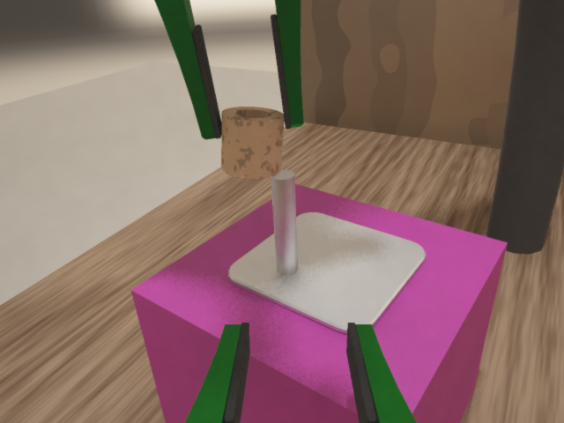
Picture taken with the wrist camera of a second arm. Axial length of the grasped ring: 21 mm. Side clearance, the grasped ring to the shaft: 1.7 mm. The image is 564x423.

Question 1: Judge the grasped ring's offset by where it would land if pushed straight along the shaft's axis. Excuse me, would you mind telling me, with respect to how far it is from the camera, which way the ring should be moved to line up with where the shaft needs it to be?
Farther from the camera
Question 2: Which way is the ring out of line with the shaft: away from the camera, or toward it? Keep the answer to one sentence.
It is out of line toward the camera.
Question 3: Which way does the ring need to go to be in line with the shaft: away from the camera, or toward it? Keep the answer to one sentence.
It needs to go away from the camera.
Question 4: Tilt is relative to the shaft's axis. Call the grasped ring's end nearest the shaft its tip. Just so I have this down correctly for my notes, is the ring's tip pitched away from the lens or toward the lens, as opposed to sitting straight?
Toward
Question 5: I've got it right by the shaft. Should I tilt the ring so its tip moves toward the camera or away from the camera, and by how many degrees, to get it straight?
Tip away from the camera, 3.7°
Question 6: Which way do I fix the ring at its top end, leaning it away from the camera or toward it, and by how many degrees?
Toward the camera, 3.7°
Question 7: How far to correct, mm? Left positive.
-12.0 mm
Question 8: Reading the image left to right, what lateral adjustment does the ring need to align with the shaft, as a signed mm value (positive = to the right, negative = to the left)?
+12.0 mm
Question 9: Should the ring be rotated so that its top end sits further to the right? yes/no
no
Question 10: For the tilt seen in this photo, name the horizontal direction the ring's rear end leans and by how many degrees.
Right, 6.4°
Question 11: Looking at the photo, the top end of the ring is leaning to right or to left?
right
